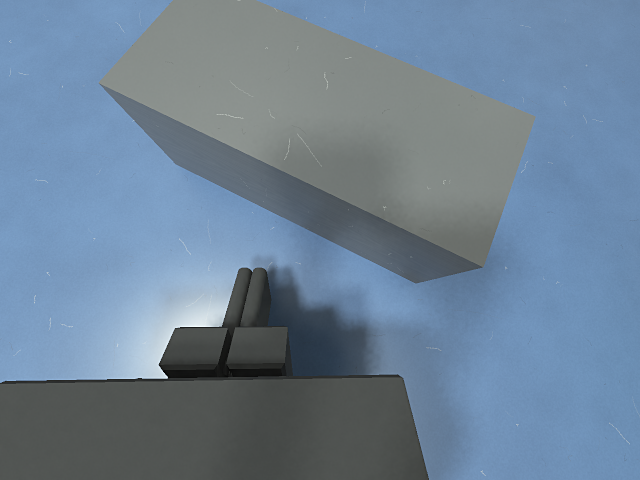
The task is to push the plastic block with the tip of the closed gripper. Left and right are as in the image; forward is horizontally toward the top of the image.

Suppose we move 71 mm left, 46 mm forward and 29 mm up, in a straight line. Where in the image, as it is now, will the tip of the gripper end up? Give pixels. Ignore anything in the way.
(47, 147)

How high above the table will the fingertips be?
42 mm

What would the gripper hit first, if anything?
Nothing
